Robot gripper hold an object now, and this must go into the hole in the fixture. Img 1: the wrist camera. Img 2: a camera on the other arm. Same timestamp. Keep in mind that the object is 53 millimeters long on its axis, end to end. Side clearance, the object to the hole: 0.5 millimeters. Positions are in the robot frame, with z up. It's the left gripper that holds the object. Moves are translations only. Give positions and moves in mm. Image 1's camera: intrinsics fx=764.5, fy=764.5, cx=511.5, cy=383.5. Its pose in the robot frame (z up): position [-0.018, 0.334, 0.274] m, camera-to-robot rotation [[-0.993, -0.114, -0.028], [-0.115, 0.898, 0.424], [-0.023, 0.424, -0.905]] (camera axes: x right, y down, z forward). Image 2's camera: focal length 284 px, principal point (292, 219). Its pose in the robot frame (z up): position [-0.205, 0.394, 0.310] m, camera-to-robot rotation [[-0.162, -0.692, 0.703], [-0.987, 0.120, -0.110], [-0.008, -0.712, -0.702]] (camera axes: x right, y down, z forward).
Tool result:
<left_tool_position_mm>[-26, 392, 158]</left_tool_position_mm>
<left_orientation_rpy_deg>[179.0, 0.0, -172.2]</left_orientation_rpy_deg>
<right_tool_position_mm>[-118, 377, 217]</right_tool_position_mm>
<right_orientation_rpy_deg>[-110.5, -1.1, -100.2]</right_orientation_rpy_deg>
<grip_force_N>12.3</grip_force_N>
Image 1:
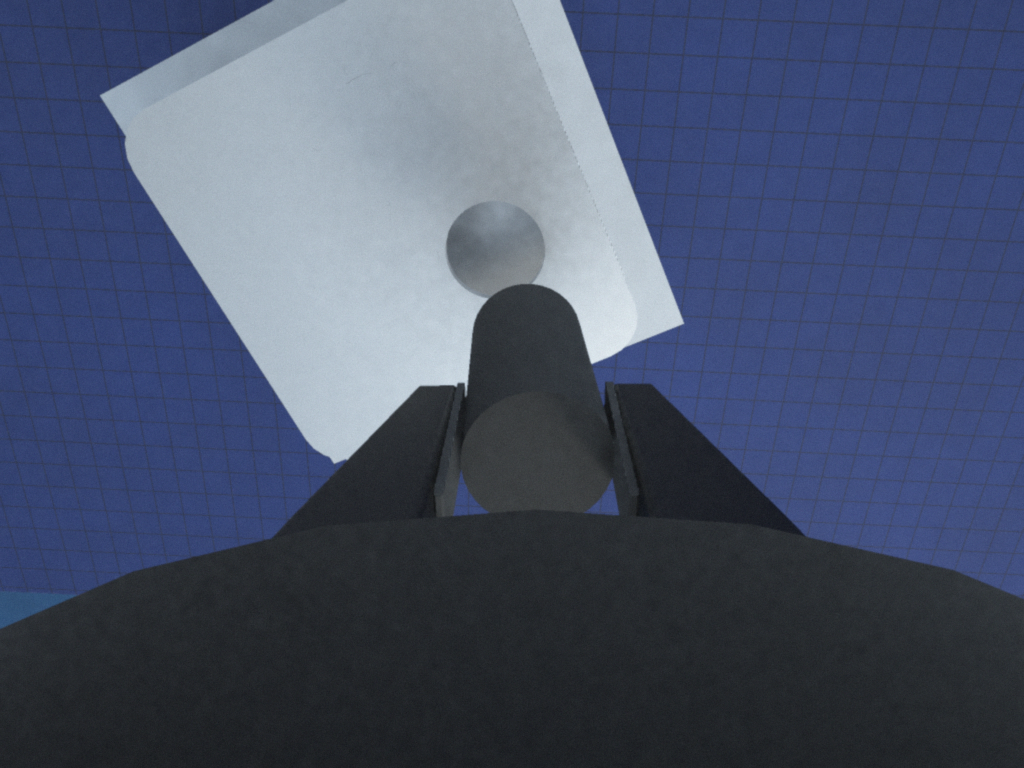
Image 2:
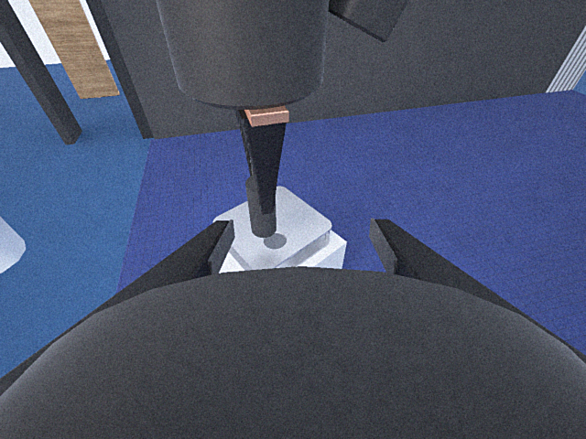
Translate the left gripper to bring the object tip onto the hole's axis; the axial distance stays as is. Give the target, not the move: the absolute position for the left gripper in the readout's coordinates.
[-17, 382, 158]
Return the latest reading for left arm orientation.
[179.0, 0.0, -172.2]
